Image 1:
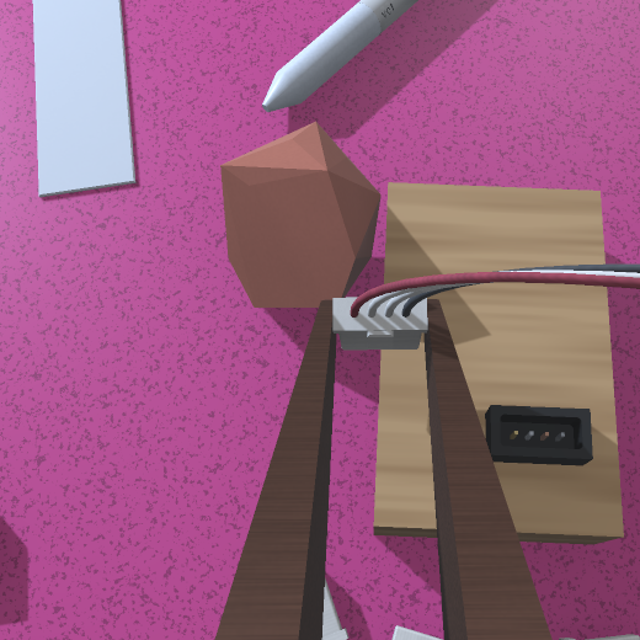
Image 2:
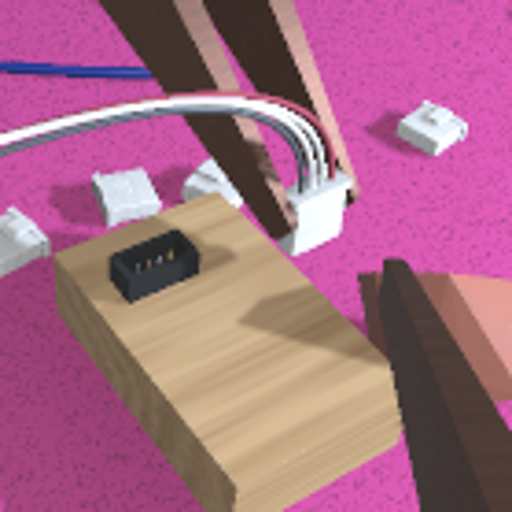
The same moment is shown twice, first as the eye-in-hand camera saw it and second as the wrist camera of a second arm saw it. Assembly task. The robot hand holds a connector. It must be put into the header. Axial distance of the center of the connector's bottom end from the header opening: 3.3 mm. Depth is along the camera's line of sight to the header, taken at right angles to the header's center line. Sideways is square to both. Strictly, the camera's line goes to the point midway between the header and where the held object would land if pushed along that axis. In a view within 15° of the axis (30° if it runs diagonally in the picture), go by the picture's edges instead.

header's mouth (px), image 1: (541, 431)
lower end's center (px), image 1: (380, 336)
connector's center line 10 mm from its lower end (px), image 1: (380, 322)
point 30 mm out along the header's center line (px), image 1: (584, 388)
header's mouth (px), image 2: (154, 254)
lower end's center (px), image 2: (308, 240)
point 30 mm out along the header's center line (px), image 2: (159, 149)
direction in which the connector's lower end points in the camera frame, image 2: [-0.01, 0.73, 0.69]
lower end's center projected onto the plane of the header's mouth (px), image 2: (306, 250)
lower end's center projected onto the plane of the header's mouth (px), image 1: (380, 342)

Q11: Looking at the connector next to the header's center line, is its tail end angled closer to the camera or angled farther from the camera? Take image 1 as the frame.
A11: closer

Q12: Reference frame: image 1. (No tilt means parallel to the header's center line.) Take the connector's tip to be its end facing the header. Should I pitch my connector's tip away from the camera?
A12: No.

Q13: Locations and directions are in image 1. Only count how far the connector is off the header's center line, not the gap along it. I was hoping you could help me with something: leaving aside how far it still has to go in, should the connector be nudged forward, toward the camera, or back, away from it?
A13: forward

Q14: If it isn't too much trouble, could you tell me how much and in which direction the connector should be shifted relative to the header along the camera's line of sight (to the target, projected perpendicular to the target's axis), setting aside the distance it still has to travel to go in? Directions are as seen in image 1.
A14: 5 mm toward the camera

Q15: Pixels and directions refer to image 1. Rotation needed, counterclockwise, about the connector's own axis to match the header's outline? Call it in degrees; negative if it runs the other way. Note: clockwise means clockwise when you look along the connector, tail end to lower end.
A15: -2.8

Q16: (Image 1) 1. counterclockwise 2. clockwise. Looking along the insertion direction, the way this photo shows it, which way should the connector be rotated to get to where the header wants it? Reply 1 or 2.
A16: 2

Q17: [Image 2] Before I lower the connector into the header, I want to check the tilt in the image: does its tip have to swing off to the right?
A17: No

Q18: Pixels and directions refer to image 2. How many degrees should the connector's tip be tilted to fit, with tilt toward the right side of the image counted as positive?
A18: -2.8°
